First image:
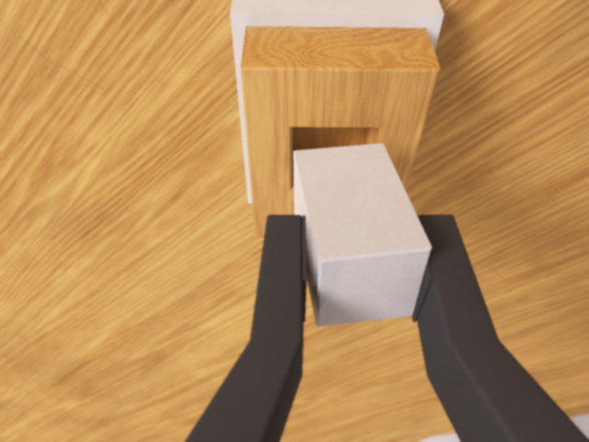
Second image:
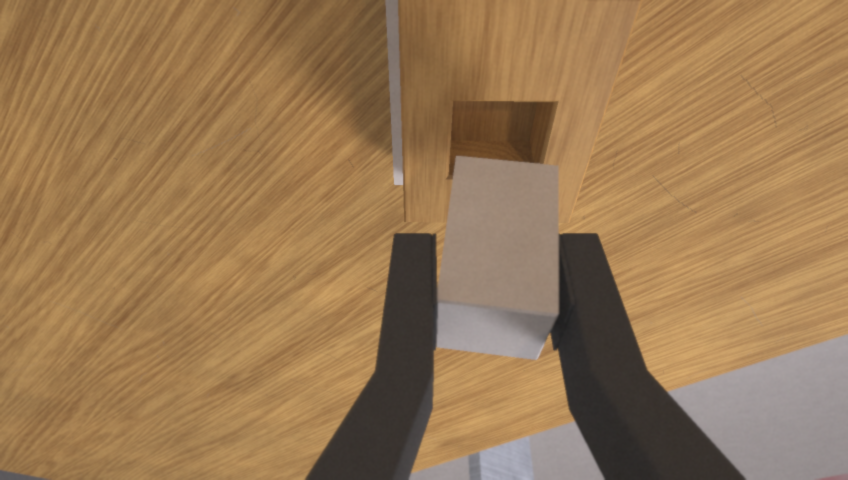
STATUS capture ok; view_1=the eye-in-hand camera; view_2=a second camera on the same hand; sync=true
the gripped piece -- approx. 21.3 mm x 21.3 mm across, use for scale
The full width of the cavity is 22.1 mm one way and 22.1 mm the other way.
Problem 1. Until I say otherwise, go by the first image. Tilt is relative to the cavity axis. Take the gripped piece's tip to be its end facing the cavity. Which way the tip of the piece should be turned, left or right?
It should be turned to the right.

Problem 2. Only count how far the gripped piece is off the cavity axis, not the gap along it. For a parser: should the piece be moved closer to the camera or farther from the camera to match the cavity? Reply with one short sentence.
It should be moved farther from the camera.

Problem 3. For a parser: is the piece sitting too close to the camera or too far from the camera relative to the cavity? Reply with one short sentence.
It is too close to the camera.

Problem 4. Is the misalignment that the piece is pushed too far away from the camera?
No

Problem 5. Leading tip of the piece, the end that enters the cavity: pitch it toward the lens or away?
Toward the lens
